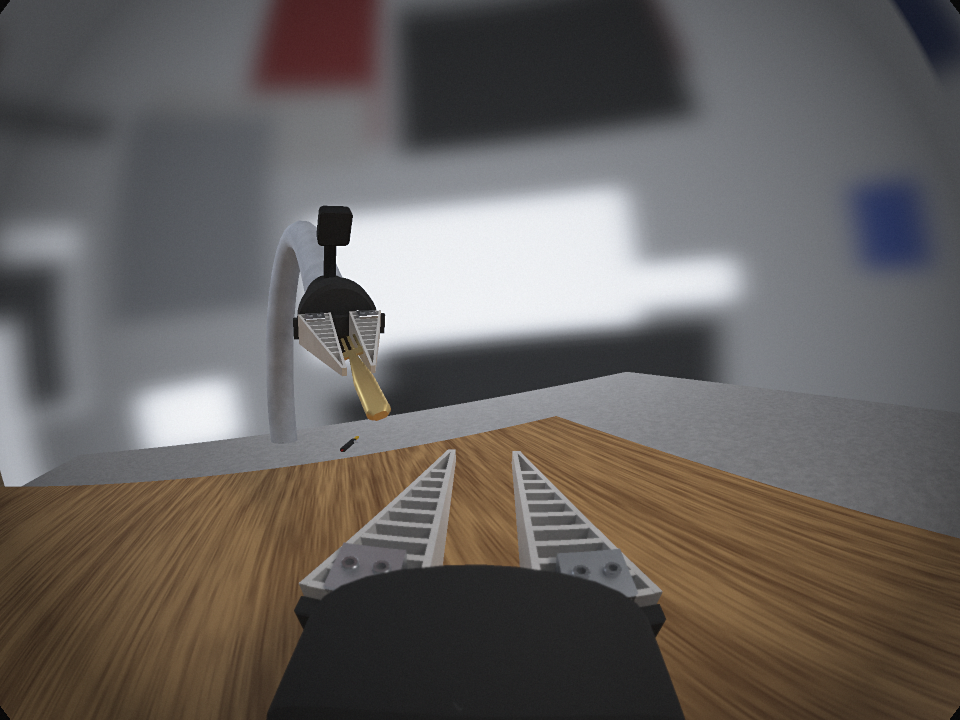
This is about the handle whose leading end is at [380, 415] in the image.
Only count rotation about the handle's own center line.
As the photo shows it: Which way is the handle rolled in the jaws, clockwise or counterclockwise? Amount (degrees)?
Counterclockwise, 17°

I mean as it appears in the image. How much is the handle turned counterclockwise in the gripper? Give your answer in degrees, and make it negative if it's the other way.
17

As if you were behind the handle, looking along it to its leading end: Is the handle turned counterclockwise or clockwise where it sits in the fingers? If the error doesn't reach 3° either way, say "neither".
Clockwise

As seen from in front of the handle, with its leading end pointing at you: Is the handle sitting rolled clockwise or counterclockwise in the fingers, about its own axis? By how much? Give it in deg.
Counterclockwise, 17°
